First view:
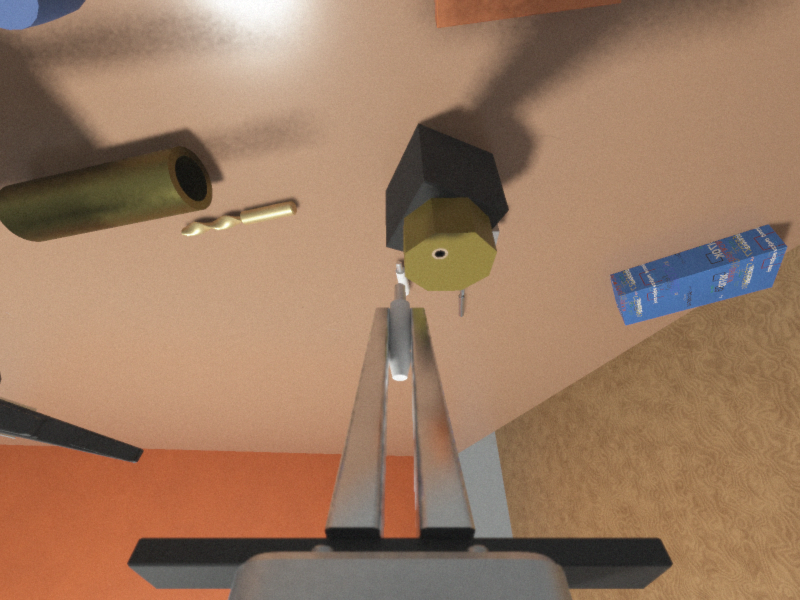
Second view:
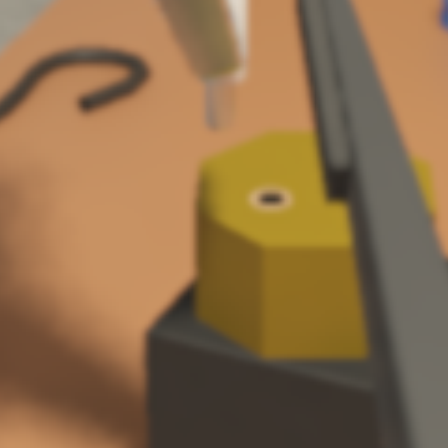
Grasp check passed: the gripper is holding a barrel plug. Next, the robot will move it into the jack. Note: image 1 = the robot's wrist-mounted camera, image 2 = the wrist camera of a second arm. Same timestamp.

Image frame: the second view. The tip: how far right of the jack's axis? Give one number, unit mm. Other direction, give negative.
-10.1
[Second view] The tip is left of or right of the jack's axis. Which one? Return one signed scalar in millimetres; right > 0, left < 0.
-10.1
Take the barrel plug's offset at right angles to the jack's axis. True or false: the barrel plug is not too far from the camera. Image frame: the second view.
True
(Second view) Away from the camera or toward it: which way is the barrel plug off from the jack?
toward
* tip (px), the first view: [400, 285]
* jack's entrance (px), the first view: [440, 253]
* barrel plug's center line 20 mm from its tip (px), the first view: [400, 321]
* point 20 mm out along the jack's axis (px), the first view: [443, 282]
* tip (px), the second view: [219, 126]
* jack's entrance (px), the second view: [270, 199]
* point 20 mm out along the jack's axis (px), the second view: [271, 113]
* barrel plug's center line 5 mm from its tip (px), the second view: [219, 103]
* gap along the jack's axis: 28.4 mm
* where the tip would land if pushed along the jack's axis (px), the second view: [221, 255]
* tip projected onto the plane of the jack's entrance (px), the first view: [398, 242]
